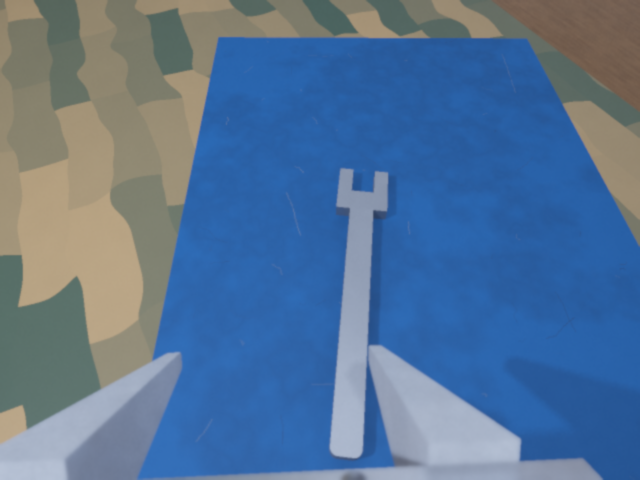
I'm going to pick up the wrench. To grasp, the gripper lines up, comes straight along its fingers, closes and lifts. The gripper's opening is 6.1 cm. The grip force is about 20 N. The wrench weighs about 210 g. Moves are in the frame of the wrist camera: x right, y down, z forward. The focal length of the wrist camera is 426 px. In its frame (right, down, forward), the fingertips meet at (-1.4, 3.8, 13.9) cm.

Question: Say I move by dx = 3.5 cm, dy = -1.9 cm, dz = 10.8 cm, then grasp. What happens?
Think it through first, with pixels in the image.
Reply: Open fingertips: (303, 274) and (408, 271)
Their height above the table: 0.9 cm
Way in: clear.
The fingers overlap it by 0.2 cm from their tips.
Width at the pads: 1.5 cm
Once gripped, the pads press on it about 15° from head-on.
Weight: about 210 g
Center of mass: (357, 275)
The pads can hold that.
Answer: It's held firmly, and lifts cleanly.

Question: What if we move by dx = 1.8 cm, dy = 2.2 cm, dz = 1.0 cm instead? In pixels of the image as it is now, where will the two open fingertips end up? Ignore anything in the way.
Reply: (241, 416) and (414, 408)

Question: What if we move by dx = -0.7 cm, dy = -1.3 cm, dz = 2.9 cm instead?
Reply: (188, 305) and (343, 300)
